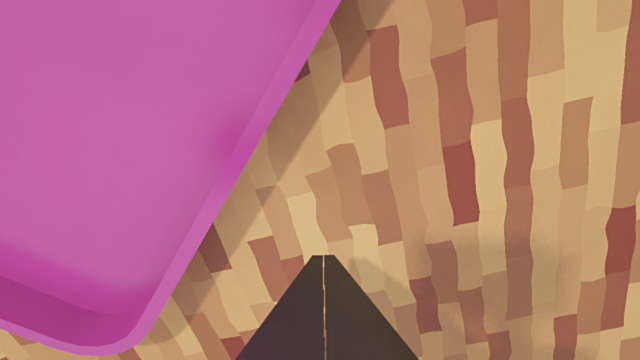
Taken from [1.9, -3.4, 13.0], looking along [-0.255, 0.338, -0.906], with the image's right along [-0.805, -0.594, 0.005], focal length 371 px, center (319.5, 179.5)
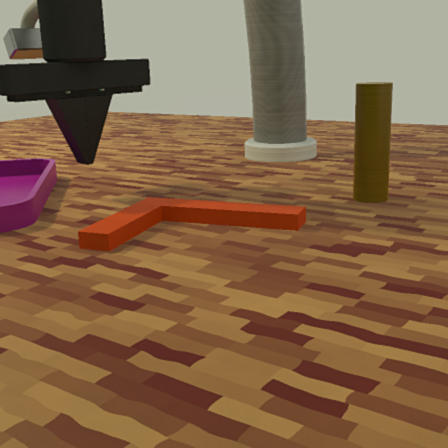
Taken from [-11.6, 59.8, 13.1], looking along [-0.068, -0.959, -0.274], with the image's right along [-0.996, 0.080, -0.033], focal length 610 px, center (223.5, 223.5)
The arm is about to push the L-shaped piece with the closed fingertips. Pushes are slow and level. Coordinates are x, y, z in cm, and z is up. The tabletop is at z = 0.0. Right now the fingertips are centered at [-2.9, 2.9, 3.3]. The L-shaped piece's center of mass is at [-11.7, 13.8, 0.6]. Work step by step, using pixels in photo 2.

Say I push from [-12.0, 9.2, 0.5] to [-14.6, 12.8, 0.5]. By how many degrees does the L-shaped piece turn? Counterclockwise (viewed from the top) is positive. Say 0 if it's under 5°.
Center of mass: [184, 217]
Path: [185, 204] to [219, 213]
Looking along the push, its line passes 2.9 cm left of the center of mass.
Pushing on the left turns it clockwise.
Answer: -13
